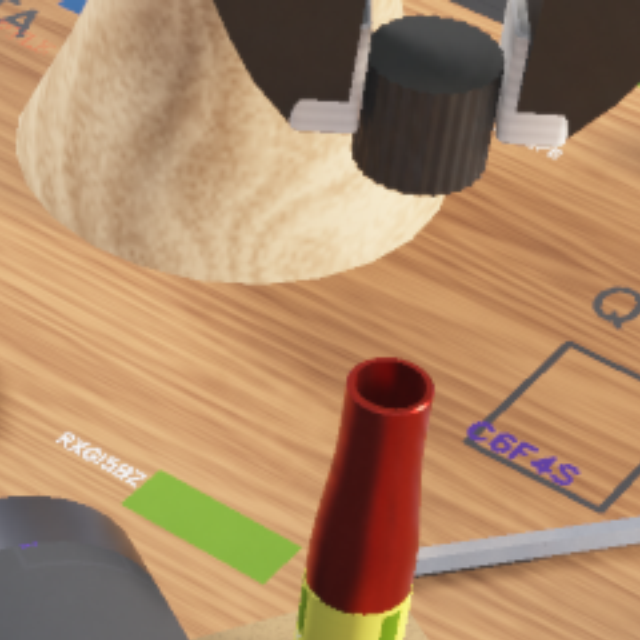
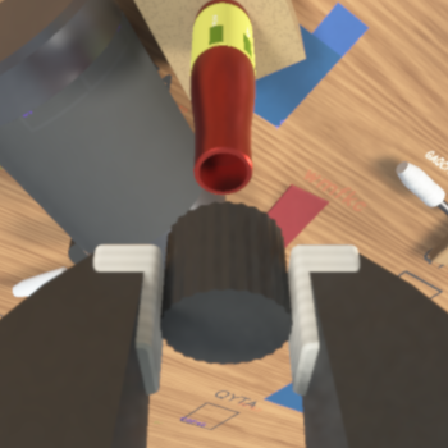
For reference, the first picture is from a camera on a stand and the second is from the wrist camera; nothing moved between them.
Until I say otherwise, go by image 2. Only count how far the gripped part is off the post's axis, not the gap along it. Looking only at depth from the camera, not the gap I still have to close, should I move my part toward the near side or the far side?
Toward the far side.
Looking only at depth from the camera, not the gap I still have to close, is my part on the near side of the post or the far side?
It's on the near side.
